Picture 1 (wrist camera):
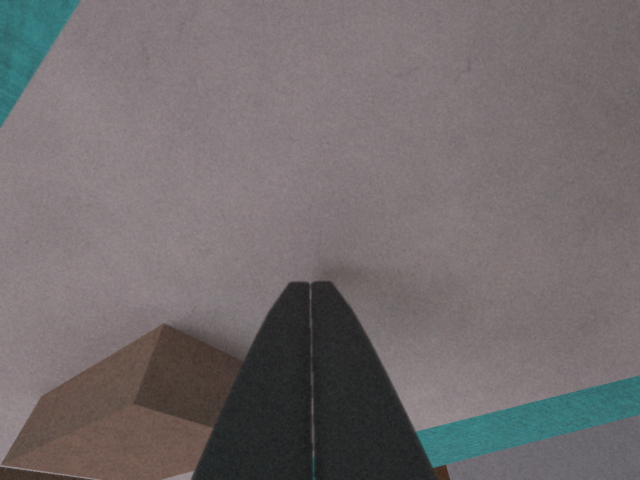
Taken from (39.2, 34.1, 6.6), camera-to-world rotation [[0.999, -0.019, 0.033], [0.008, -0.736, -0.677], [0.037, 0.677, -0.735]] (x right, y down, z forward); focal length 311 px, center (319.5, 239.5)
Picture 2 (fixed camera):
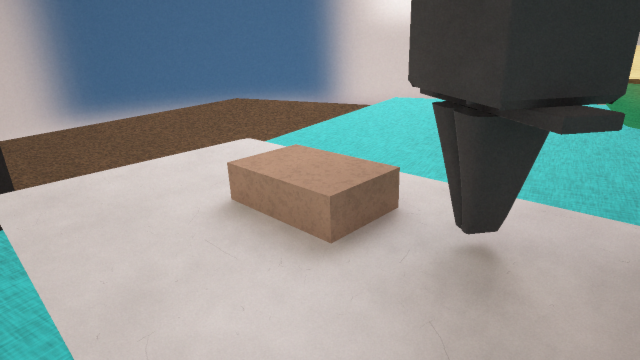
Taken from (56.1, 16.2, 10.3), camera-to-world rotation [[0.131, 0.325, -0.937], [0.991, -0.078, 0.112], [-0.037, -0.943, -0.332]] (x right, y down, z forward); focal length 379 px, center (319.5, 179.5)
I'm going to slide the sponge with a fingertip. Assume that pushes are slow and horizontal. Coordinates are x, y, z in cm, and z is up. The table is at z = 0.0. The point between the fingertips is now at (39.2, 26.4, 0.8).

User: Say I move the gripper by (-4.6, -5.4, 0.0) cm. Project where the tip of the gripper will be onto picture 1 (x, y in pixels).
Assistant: (201, 380)

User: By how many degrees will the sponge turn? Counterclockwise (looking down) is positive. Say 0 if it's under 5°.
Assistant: 0
